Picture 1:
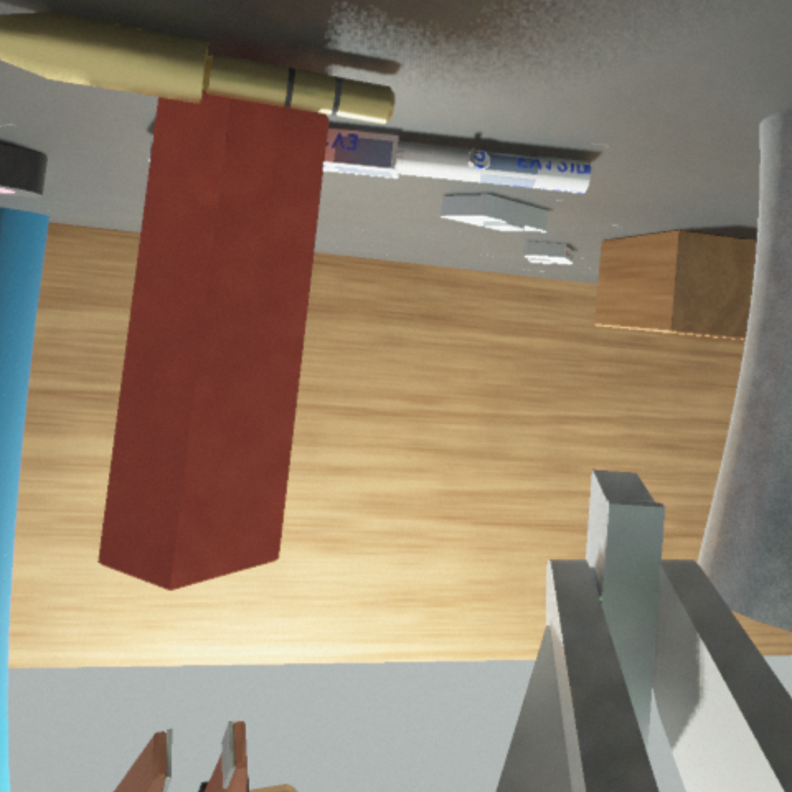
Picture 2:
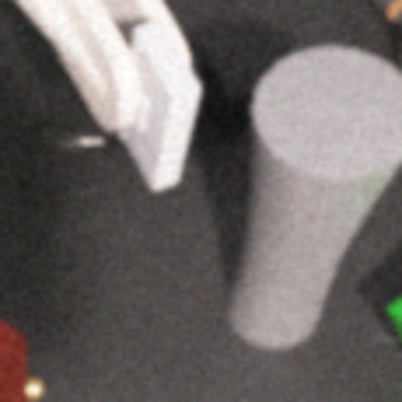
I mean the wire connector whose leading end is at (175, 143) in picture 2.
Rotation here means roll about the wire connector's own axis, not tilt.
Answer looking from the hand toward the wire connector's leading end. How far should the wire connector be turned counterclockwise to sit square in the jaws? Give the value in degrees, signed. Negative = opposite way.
4

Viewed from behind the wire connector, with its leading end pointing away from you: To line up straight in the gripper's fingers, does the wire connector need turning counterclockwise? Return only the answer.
Yes

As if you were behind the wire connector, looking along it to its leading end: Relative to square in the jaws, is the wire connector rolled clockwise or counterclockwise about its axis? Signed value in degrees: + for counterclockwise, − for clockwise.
-4

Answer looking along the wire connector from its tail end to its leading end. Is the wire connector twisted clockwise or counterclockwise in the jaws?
Clockwise
